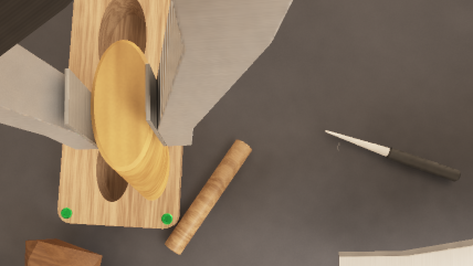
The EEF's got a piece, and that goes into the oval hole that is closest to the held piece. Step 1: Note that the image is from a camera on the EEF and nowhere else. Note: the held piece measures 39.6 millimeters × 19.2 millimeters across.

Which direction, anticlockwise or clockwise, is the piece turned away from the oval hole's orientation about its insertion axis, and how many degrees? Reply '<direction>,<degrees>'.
anticlockwise,4

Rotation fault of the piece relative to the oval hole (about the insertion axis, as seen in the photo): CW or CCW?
CCW

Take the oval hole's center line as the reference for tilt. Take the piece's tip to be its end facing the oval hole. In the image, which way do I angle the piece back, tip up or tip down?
Tip up

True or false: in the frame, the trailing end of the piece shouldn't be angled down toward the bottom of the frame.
False

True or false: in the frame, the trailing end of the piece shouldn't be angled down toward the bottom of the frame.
False

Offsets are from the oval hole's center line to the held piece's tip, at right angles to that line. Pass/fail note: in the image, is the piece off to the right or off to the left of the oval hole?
Off to the right

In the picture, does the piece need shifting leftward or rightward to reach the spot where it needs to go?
It needs shifting leftward.
